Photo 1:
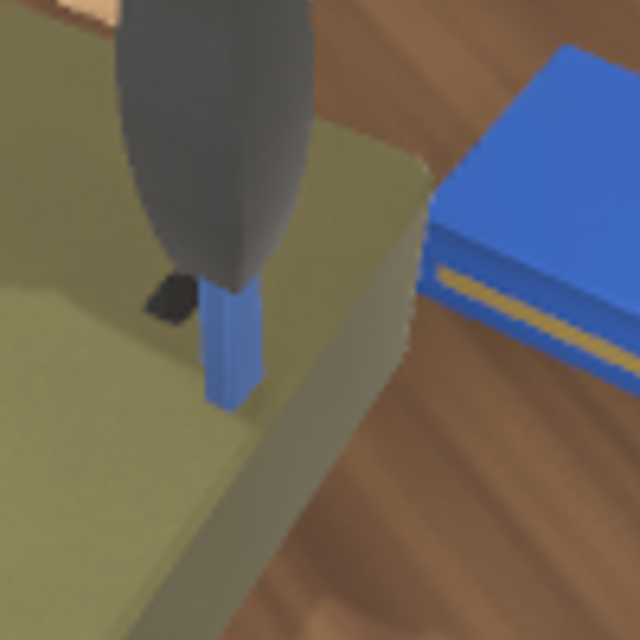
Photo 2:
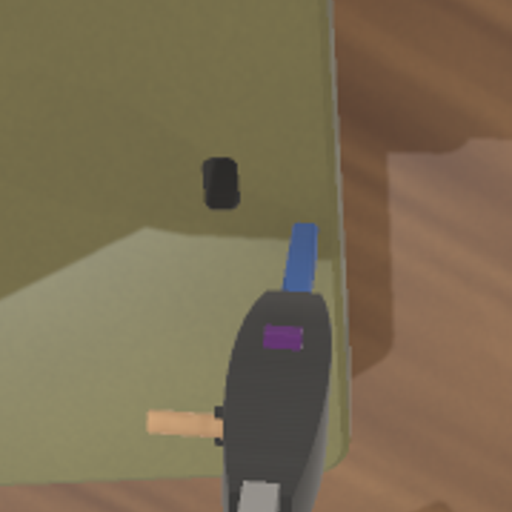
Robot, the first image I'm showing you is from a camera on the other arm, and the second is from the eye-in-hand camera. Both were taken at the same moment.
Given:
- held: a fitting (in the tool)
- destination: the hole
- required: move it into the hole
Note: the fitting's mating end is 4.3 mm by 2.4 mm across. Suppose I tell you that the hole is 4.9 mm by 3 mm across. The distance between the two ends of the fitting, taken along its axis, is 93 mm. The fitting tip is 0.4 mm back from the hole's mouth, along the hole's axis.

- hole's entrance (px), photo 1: [177, 297]
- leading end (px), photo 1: [235, 386]
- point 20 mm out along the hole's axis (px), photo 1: [194, 71]
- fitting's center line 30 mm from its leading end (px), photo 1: [214, 54]
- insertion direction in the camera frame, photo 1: [-0.06, 0.69, 0.72]
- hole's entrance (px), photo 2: [221, 184]
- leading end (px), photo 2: [305, 242]
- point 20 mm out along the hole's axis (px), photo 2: [207, 273]
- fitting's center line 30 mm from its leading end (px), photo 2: [275, 427]
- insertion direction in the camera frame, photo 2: [0.05, -0.54, 0.84]
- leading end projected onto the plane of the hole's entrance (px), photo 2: [305, 240]
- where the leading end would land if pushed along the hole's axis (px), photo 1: [234, 391]
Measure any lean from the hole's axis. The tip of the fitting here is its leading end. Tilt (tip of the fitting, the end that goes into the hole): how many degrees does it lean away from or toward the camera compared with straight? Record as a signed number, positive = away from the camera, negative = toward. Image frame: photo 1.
4.4°
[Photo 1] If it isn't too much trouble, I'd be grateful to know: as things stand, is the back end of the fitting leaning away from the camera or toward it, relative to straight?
Toward
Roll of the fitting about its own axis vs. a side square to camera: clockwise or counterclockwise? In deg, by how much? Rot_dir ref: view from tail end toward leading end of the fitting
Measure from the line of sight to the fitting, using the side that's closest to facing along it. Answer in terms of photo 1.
Hard to tell from this view: probably between 45.0 degrees clockwise and 10.0 degrees clockwise. I'd look again from closer, or from another side.
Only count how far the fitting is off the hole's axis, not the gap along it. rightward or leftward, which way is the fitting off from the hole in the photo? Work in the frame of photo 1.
rightward
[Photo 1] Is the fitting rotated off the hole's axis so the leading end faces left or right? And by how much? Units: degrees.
right, 6.0 degrees
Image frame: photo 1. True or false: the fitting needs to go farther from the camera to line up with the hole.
True
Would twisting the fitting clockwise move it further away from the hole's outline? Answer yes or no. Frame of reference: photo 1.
Yes
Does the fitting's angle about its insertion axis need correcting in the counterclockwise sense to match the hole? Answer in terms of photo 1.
Yes.
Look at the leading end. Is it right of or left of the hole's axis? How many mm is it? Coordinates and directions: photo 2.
right, 8.3 mm
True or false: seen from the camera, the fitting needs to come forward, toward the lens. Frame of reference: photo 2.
True
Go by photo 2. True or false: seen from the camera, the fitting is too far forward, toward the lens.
False
